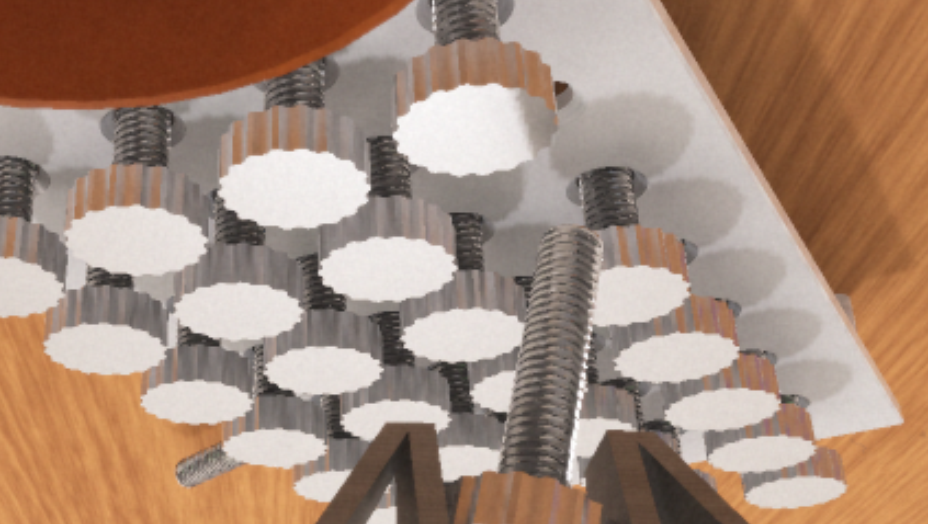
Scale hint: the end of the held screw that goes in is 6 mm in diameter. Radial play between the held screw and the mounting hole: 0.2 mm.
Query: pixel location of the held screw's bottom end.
[572, 243]

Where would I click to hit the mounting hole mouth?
[542, 107]

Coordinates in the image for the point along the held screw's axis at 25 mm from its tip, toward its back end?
[533, 471]

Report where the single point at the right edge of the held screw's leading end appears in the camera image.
[604, 244]

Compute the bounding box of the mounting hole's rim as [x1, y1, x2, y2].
[510, 88, 574, 125]

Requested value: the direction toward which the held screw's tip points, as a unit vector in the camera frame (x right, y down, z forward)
[0.26, -0.75, 0.61]

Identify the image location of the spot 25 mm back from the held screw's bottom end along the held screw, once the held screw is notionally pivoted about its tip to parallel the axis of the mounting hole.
[603, 503]

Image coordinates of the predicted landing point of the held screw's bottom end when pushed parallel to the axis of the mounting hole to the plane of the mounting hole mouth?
[552, 80]

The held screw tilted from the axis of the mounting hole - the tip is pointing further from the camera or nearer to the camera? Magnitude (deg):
Further, 13 degrees

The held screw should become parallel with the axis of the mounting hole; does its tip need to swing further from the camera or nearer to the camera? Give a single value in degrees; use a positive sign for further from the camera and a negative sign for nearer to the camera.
-13

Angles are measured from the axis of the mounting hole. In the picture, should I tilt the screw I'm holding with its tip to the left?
Yes

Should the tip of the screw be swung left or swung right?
It should be swung left.

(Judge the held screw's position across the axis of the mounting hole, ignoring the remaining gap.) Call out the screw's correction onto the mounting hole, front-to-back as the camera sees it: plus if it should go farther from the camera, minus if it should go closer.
+4.3 mm
